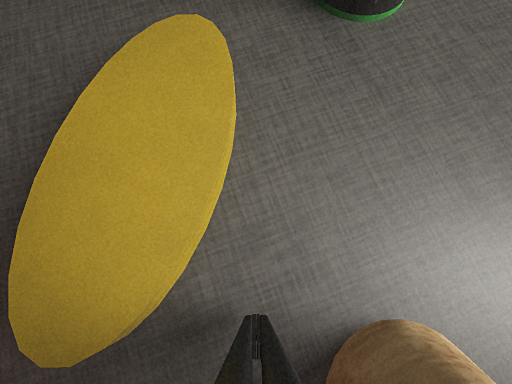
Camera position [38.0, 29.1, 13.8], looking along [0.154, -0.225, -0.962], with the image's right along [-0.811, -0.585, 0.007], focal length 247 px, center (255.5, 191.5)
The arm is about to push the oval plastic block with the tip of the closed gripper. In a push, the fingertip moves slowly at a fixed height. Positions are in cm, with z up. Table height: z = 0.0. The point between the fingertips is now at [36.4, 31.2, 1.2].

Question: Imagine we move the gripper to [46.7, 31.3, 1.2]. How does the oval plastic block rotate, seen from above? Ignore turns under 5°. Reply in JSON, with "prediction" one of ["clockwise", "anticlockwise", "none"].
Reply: {"prediction": "clockwise"}

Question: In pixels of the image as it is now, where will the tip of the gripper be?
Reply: [94, 196]

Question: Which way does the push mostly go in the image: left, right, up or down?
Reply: left

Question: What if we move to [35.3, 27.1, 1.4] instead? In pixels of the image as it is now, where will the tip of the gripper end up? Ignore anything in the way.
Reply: [323, 261]

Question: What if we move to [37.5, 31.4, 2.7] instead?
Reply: [231, 316]
